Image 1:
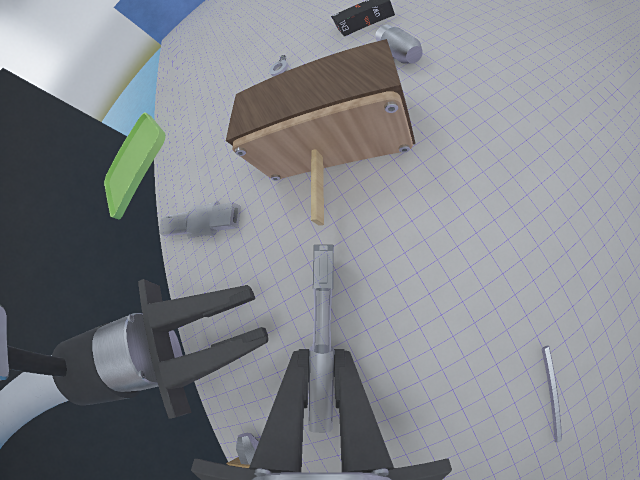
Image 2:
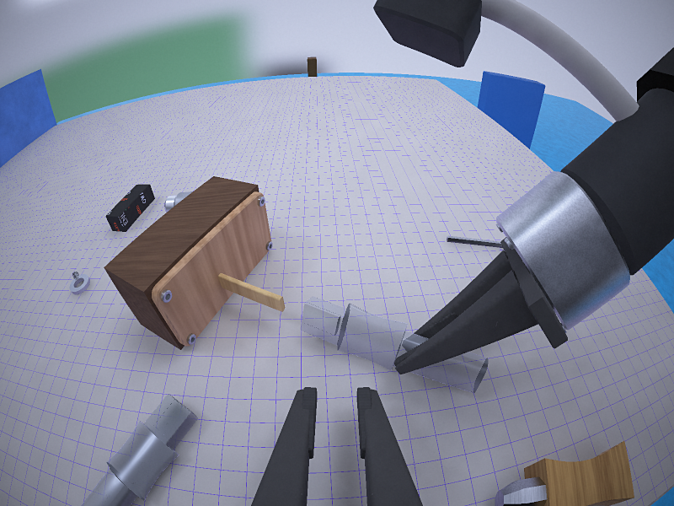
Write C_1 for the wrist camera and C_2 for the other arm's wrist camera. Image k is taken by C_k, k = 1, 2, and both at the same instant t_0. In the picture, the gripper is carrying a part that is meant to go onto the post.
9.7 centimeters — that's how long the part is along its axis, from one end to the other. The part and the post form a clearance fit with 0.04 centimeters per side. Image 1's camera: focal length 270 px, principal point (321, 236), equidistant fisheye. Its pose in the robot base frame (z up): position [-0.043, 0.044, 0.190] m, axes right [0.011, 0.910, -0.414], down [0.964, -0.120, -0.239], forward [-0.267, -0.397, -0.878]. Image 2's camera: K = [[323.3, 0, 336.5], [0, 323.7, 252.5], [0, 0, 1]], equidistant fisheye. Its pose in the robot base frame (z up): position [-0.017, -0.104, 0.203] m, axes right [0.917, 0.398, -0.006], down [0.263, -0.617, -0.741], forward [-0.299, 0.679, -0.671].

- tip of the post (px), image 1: (317, 222)
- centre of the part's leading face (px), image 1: (323, 247)
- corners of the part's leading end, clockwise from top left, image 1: (313, 244), (333, 244), (332, 251), (314, 251)
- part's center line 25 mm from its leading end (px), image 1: (322, 295)
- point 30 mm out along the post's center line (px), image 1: (318, 278)
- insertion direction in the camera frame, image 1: [-0.01, -0.96, 0.27]
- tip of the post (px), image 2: (282, 304)
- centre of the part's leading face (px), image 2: (306, 313)
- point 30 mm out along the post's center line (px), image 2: (332, 322)
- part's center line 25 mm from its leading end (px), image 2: (348, 329)
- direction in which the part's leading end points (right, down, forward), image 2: [-0.90, -0.29, 0.32]
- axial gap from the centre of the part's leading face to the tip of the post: 13.6 mm
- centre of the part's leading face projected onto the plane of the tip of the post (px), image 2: (284, 305)
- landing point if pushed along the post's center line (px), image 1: (323, 223)
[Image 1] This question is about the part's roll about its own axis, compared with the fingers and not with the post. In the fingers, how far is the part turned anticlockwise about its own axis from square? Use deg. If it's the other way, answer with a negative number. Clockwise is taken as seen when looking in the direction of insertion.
0
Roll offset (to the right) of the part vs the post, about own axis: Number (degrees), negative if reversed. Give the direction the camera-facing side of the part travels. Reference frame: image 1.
24
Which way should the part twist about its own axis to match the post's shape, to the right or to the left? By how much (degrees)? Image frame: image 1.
24 degrees left
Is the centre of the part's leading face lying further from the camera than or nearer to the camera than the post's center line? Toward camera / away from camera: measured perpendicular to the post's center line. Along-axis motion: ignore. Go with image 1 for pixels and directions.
further
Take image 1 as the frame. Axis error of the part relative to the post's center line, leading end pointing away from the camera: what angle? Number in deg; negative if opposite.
-1
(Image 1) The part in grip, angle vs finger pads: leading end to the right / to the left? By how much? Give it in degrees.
1 degree right
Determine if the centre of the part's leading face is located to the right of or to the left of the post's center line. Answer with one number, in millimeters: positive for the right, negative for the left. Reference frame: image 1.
3.0
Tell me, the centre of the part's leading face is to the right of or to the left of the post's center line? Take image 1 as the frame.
right
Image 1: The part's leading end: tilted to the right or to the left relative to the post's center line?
right
